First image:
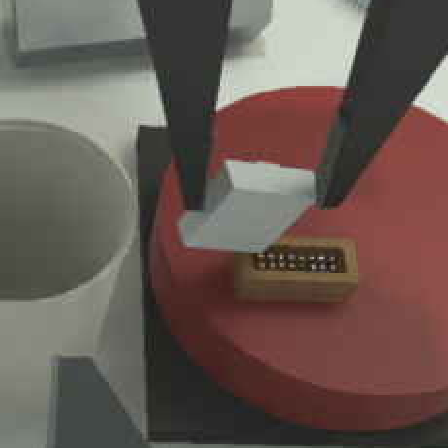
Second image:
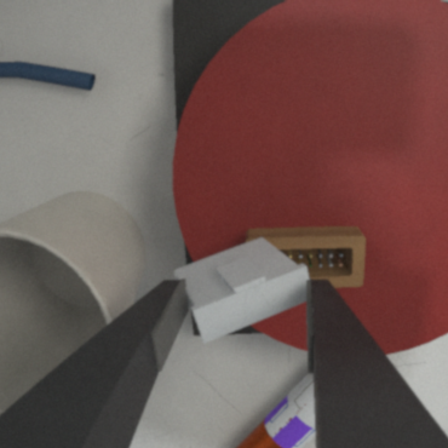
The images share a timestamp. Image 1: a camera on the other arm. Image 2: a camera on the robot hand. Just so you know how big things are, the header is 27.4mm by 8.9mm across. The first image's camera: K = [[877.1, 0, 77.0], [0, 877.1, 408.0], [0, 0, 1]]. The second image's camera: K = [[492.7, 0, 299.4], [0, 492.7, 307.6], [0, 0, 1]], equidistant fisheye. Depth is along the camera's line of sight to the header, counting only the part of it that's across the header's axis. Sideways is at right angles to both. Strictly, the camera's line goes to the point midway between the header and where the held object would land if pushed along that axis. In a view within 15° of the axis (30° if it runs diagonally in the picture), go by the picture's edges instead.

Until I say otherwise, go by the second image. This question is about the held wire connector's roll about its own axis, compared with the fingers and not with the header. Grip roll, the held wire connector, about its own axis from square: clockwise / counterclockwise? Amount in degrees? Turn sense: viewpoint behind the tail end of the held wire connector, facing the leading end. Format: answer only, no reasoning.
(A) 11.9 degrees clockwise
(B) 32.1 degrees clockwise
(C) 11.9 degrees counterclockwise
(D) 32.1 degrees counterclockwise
C

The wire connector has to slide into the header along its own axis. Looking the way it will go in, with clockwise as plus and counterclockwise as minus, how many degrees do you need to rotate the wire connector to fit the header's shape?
+12.0°

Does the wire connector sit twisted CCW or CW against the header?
It sits twisted 12.0° CCW.

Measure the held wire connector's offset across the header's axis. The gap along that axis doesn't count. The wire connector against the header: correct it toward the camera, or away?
away

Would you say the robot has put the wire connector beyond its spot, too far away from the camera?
No

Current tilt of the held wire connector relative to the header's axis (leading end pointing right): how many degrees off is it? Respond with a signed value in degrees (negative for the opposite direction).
-20.1

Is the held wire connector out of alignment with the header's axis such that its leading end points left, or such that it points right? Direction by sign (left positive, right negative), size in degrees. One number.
20.1

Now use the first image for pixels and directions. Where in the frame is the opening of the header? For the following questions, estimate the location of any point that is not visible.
(298, 258)

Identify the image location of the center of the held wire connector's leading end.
(220, 238)

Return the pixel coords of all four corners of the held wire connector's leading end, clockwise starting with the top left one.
(176, 221), (254, 229), (262, 254), (183, 247)

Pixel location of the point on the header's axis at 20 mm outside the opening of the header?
(319, 213)

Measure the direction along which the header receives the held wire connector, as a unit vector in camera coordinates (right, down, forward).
[-0.05, 0.46, 0.89]

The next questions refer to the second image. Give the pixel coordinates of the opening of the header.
(306, 263)

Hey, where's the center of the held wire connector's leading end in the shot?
(222, 266)

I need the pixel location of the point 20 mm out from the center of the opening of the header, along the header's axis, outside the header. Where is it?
(313, 290)

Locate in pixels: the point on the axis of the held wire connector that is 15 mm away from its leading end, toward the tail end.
(239, 286)

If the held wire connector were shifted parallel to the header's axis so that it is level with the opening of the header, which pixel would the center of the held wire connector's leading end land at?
(223, 259)

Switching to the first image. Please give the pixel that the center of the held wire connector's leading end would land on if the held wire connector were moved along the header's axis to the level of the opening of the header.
(216, 250)
